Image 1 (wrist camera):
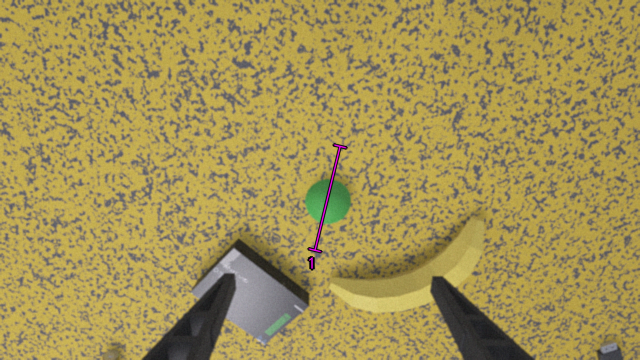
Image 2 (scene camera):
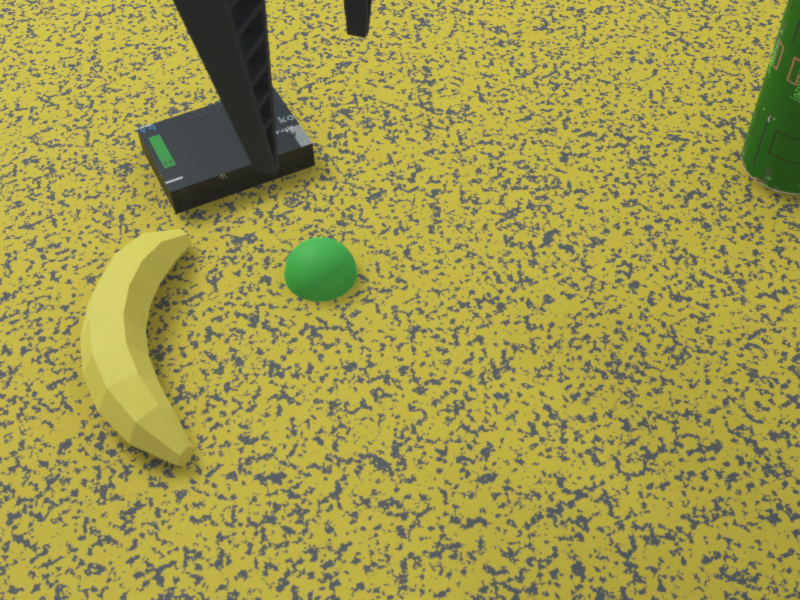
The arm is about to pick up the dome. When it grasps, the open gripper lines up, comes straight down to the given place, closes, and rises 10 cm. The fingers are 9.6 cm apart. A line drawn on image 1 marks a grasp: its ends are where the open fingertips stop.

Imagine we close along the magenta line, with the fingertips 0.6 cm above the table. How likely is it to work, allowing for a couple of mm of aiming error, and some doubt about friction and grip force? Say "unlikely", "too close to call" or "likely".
likely

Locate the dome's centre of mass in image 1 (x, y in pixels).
[328, 204]
